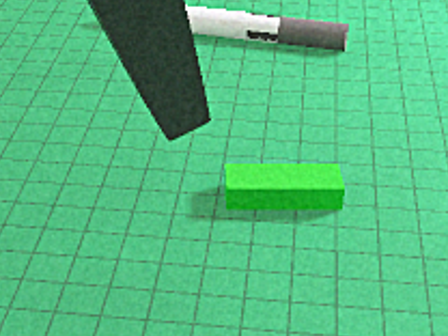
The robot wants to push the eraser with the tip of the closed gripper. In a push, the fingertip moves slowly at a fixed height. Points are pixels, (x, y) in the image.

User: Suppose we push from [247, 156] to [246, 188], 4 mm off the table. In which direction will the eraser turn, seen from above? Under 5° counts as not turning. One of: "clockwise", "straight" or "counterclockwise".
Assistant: counterclockwise
